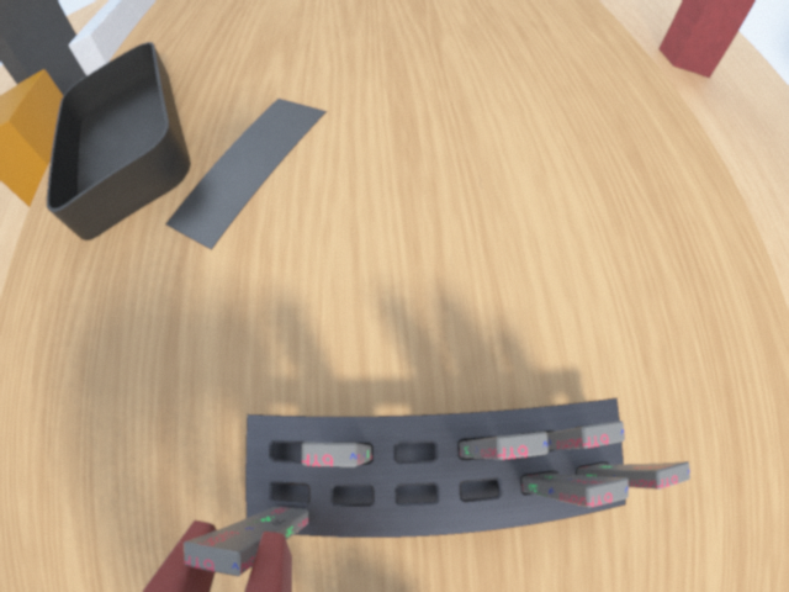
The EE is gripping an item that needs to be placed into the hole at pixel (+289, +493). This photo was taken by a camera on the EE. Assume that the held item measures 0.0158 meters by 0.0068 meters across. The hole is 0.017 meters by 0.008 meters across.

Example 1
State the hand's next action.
Move the item 0.8 mm to the left and 10.0 mm toward the top of the picture. Then guide it straight in.
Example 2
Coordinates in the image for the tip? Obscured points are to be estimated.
(290, 515)
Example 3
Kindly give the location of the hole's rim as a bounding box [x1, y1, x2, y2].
[270, 483, 308, 503]
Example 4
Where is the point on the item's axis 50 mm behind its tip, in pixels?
(251, 537)
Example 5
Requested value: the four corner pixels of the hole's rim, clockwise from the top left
(270, 483), (308, 485), (308, 503), (271, 500)
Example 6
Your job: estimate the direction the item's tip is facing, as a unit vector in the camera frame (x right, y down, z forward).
[0.00, 0.37, 0.93]
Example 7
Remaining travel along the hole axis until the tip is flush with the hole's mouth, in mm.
0.1 mm
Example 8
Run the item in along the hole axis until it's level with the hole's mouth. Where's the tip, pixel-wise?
(291, 515)
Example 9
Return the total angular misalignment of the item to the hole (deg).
0°
